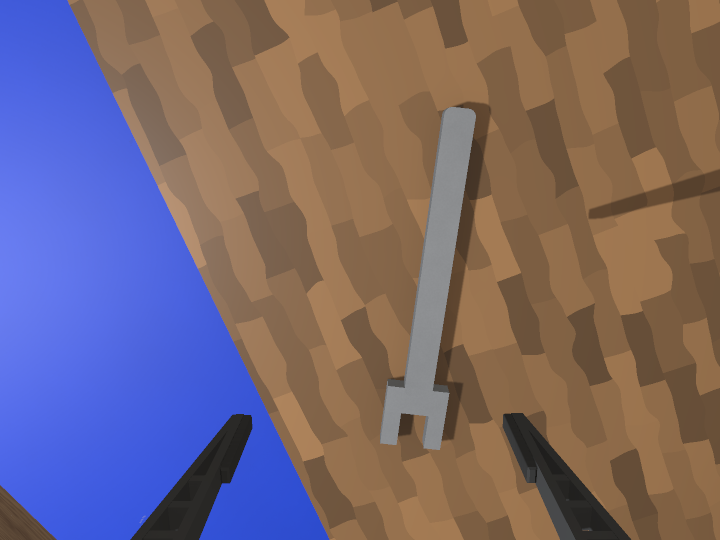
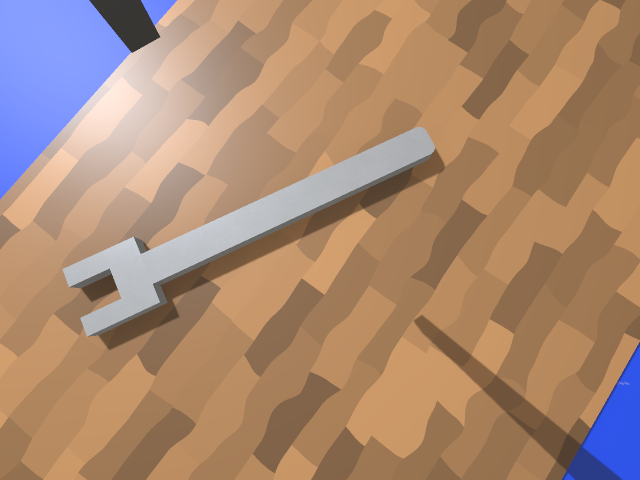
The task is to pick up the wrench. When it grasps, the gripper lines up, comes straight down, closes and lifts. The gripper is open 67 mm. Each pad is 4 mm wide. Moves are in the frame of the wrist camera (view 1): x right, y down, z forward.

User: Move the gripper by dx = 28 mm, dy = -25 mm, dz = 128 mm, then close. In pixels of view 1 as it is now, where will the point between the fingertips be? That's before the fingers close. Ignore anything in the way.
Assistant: (426, 301)

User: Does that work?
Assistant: Yes

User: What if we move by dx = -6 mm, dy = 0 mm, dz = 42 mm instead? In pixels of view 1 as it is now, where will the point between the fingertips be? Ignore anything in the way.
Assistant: (356, 387)

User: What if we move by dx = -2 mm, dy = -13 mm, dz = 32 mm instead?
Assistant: (366, 354)

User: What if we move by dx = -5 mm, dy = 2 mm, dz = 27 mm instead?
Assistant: (359, 402)
